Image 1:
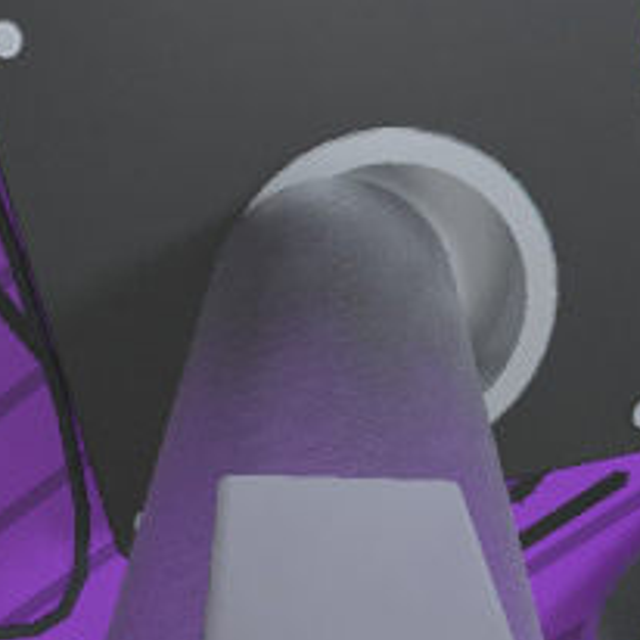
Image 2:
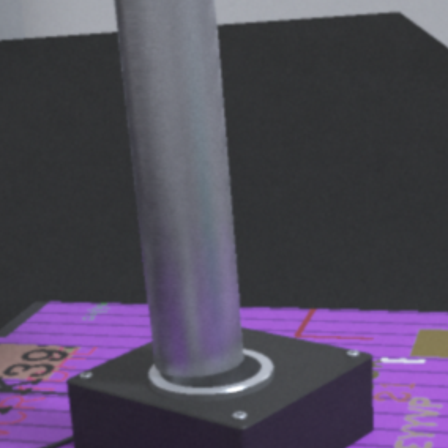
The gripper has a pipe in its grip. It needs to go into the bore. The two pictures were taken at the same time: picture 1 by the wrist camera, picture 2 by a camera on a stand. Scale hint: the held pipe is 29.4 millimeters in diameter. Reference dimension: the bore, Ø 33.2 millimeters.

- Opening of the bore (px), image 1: (387,305)
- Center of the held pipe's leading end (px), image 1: (331,303)
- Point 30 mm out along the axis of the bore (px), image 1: (406,385)
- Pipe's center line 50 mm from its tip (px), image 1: (328,454)
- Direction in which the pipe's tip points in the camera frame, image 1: [0.07, -0.49, 0.87]
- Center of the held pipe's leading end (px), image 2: (199,361)
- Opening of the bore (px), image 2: (210,368)
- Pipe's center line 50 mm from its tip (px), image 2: (184,210)
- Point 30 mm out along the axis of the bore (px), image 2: (204,279)
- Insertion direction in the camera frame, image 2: [0.07, 0.91, 0.42]
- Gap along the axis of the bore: 1 mm
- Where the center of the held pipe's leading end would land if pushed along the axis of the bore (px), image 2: (199,363)
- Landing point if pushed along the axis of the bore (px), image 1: (331,301)
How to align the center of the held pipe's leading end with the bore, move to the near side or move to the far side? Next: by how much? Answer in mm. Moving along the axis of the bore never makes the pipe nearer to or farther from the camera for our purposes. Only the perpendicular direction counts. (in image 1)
Far side, 2 mm
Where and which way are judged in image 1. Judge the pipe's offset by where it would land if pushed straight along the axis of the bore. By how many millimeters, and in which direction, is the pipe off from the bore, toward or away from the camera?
2 mm toward the camera
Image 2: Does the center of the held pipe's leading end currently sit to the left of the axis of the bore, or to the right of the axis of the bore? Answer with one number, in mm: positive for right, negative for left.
-4
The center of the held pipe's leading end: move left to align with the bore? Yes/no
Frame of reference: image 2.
No
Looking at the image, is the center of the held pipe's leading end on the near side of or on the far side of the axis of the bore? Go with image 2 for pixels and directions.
Far side
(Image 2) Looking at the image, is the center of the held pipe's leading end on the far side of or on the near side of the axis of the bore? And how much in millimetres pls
Far side, 6 mm
